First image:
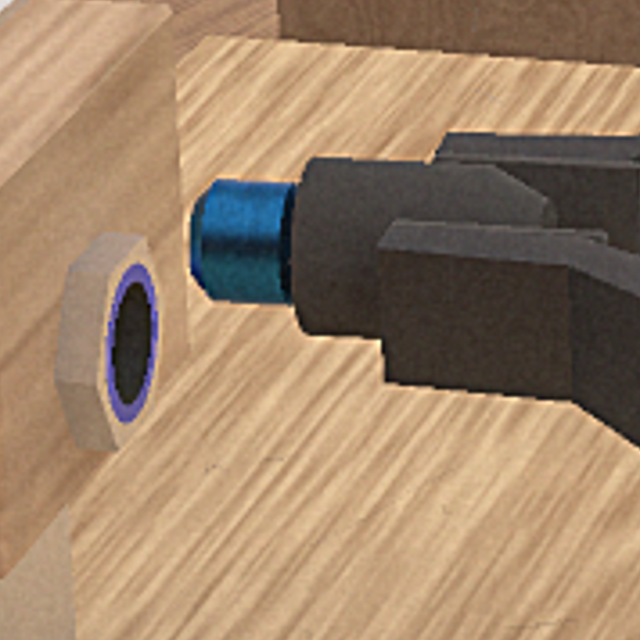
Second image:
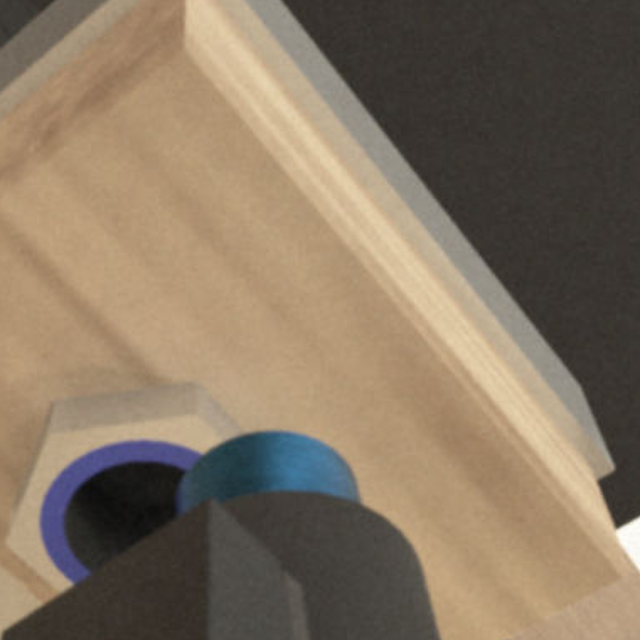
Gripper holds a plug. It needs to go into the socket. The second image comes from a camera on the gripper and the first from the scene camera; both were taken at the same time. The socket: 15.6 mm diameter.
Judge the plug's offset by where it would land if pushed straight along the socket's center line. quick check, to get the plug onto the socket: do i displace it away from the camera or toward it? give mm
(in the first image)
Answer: away from the camera, 9 mm

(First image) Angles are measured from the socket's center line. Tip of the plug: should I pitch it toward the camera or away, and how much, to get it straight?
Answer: Away, 3°

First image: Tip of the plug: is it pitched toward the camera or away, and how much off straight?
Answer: Toward, 3°

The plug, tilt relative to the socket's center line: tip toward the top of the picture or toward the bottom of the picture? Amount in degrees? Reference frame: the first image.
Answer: down, 2°

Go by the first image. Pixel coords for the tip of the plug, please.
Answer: (199, 239)

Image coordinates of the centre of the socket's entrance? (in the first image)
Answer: (131, 343)

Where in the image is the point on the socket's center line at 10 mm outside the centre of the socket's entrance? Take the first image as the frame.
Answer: (209, 350)

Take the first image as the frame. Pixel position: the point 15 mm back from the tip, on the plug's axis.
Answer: (319, 246)

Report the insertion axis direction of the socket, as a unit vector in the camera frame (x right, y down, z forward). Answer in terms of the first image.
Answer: [-0.90, -0.03, 0.43]

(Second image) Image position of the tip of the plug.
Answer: (265, 487)

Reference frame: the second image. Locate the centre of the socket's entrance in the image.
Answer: (144, 527)

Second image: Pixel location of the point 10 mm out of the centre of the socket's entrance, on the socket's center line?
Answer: (142, 595)

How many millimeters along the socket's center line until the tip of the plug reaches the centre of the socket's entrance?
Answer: 10 mm

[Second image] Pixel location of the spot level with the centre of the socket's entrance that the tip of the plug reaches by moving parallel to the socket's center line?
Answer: (260, 418)

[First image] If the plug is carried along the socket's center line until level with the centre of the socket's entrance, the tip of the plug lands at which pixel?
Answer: (117, 232)
